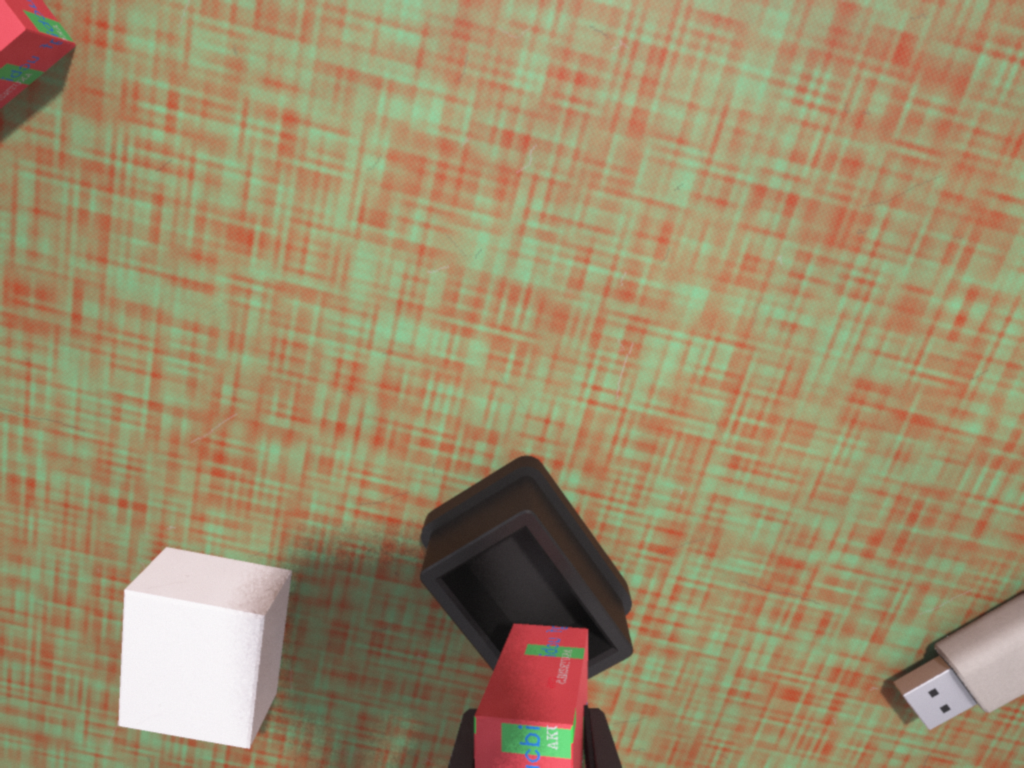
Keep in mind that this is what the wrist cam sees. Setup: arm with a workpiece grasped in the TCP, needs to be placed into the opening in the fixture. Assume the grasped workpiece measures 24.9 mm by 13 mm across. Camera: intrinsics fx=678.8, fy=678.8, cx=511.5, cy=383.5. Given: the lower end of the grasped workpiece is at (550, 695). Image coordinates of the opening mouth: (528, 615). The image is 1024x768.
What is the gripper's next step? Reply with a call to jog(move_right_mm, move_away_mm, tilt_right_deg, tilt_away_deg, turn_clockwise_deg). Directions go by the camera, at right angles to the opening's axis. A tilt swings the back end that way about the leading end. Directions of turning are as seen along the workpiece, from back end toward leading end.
jog(-3.7, -7.7, 8, 14, -33)
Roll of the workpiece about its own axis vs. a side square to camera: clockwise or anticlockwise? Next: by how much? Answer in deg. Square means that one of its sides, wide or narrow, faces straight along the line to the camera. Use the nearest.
Anticlockwise, 12°
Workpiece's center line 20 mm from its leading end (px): (534, 762)
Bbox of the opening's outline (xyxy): [440, 530, 613, 694]
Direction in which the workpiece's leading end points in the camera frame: [0.17, -0.05, 0.98]
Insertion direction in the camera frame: [0.02, -0.28, 0.96]
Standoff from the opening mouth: 12.1 mm
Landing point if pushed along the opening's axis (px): (548, 649)
